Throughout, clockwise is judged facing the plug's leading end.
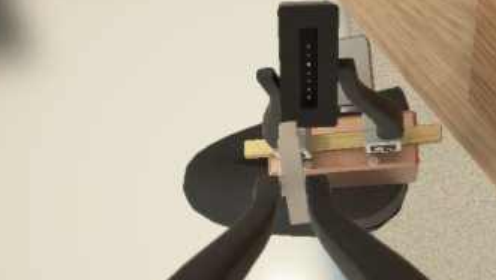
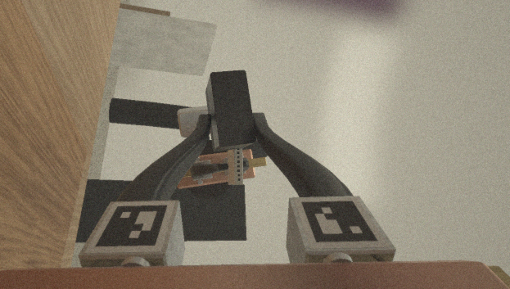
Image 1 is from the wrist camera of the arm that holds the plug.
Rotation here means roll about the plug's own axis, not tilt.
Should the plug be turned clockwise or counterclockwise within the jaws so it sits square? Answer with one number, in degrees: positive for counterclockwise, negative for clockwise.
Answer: 7
